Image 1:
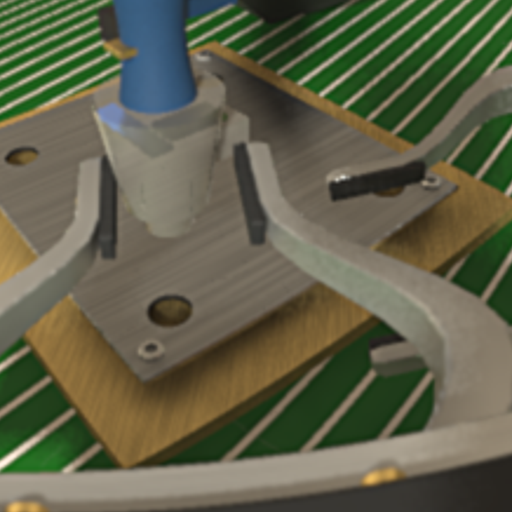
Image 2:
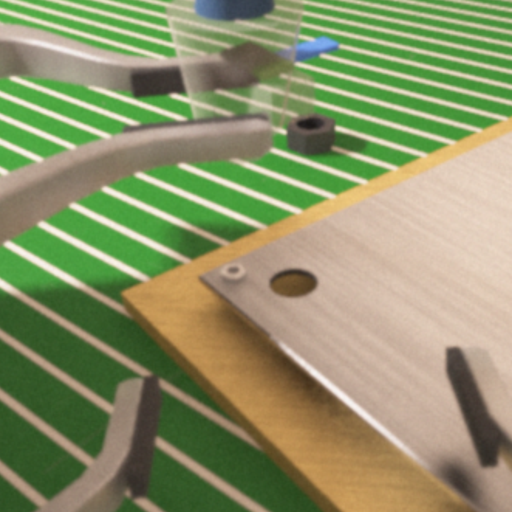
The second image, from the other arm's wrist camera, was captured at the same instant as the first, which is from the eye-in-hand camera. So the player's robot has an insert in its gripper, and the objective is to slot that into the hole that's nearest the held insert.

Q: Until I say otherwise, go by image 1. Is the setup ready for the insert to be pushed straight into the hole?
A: No. Move the insert 1.7 mm left and 8.6 mm farther from the camera. Then guide it straight in.
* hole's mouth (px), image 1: (169, 310)
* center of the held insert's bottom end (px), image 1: (169, 223)
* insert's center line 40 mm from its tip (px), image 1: (151, 20)
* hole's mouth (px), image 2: (293, 282)
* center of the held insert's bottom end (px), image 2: (241, 152)
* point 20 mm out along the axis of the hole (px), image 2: (289, 198)
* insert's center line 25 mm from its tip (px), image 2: (235, 18)
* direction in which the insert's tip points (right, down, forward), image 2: [0.03, 0.82, 0.57]
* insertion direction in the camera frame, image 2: [0.07, 0.83, 0.56]
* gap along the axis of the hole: 31.8 mm
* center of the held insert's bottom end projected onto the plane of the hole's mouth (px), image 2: (253, 292)
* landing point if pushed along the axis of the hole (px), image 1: (181, 338)

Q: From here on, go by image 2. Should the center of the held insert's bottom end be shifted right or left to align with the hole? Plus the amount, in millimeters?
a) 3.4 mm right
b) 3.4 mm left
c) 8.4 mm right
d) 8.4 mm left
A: c
